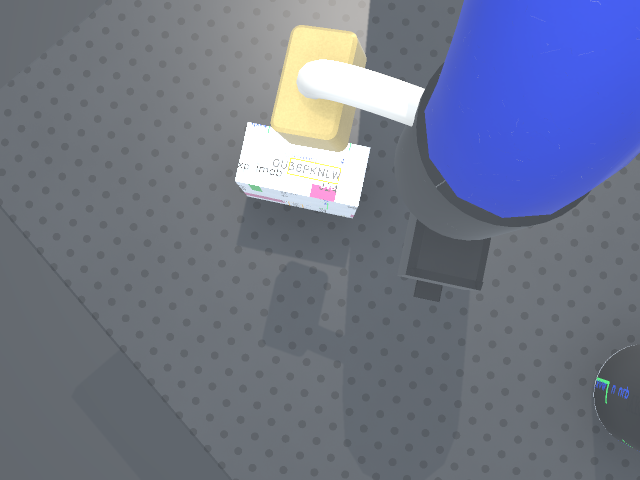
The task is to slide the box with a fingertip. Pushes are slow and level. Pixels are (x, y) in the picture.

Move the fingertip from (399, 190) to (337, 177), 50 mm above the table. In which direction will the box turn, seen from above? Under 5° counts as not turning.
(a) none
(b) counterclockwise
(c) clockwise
a
